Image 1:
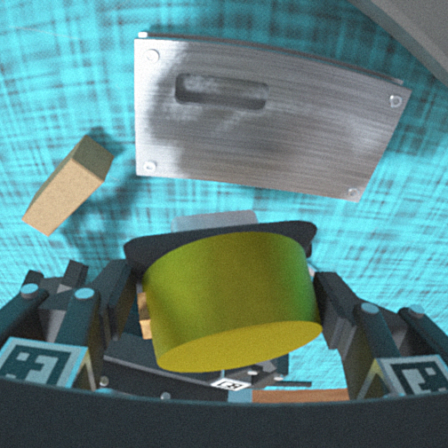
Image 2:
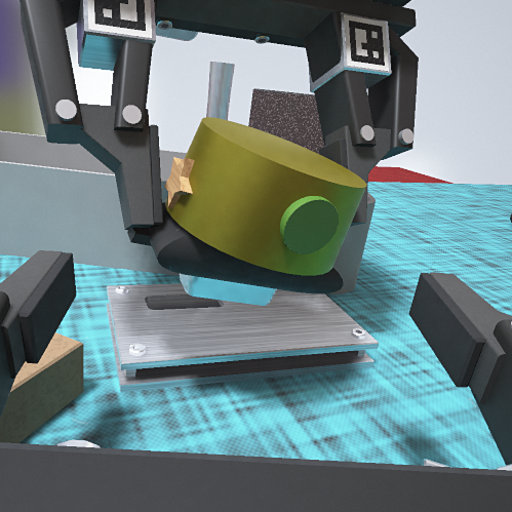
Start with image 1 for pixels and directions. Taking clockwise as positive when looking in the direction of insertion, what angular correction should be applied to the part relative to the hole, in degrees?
3°

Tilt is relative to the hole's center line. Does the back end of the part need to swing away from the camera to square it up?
No

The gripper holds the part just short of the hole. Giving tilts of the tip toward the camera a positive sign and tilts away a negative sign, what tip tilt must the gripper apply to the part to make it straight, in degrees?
-9°

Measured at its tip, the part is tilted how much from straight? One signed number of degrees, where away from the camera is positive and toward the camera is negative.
-9°

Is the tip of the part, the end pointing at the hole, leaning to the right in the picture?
No

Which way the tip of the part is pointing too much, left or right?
It points too much to the left.

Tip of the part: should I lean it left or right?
Right.

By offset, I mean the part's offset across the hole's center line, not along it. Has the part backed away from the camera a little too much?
Yes

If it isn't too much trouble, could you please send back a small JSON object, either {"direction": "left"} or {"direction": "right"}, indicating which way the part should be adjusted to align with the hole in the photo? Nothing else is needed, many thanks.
{"direction": "right"}
